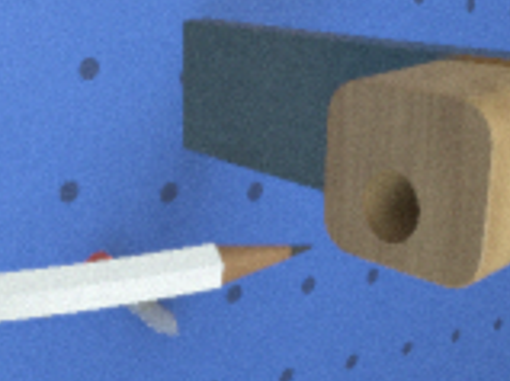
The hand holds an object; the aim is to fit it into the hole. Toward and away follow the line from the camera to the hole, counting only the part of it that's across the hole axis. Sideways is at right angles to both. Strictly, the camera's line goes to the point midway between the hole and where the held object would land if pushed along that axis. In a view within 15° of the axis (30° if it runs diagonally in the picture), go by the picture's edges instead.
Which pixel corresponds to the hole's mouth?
(390, 206)

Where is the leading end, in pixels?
(310, 246)

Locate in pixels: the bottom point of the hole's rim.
(401, 242)

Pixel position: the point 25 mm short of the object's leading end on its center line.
(196, 269)

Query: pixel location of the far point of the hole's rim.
(364, 216)

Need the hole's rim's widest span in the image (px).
75

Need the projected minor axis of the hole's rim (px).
56

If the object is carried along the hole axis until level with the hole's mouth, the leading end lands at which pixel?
(405, 212)

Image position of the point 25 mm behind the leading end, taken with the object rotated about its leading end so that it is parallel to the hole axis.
(210, 278)

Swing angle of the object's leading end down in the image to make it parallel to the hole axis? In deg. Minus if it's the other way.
-5

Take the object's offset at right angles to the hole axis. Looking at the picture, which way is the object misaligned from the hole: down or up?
Down

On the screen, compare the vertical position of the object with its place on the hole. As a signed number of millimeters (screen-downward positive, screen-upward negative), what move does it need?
-2.3 mm

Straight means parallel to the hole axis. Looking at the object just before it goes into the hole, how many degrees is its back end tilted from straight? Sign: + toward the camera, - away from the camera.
-10°

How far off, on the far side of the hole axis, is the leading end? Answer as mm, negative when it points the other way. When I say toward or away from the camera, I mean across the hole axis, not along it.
-3.9
